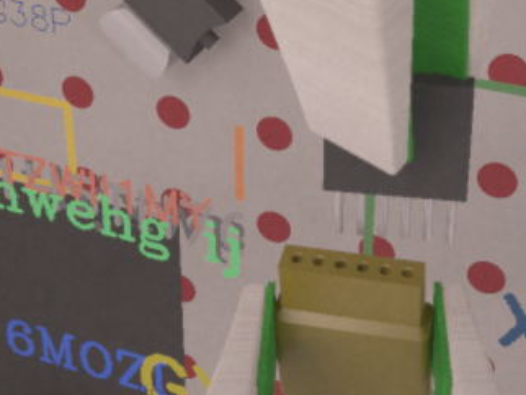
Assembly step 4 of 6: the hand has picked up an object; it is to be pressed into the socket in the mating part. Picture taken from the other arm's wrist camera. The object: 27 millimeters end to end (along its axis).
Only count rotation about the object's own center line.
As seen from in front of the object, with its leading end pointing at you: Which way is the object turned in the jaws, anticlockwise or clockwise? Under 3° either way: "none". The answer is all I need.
Clockwise

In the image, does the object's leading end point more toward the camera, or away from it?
Away
